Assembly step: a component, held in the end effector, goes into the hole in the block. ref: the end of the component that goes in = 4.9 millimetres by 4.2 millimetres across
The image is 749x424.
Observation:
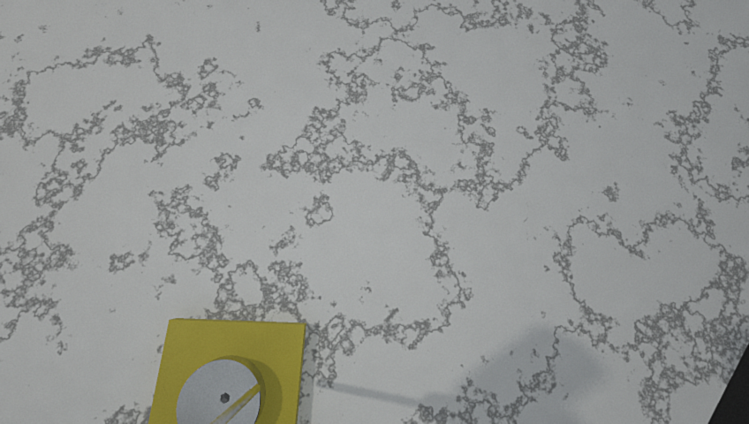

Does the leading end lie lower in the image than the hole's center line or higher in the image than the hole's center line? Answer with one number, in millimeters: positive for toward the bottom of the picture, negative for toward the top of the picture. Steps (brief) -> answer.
Leading end at (256, 388), hole at (224, 398)
Gap along the axis ≈ 11.3 mm
Pushed straight in, it lands at (262, 381)
Its miss has a component of 16.6 px toward the top of the picture
Scale that way ≈ 1.9 px/mm
Offset = 16.6 / 1.9 = 8.7 mm
Answer: -8.7
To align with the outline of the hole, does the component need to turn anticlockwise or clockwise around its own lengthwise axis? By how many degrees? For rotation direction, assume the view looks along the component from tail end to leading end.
Can't tell exactly from this view: probably between 10° clockwise and 18° anticlockwise. I'd look again from closer, or from another side.
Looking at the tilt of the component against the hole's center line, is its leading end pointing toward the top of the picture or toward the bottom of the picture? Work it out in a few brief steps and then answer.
Leading end at (256, 388)
30 mm back along its center line: (234, 408)
If it were straight, that would be at (235, 411)
The difference has a component of 3.1 px toward the top of the picture
At about 2.46 px/mm, that's 3.1 / 2.46 = 1.3 mm
Its tail end leans asin(1.3 / 30) = 2° that way, so its leading end points toward the bottom of the picture
Answer: Down
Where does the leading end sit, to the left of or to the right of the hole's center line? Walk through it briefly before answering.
Leading end at (256, 388), hole at (224, 398)
Gap along the axis ≈ 11.3 mm
Pushed straight in, it lands at (262, 381)
Its miss has a component of 36.4 px to the right
Scale that way ≈ 1.72 px/mm
Offset = 36.4 / 1.72 = 21.2 mm
Answer: Right
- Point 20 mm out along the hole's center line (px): (208, 413)
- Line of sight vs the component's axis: 22°
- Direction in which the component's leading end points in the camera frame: [-0.04, 0.29, 0.96]
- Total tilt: 3°
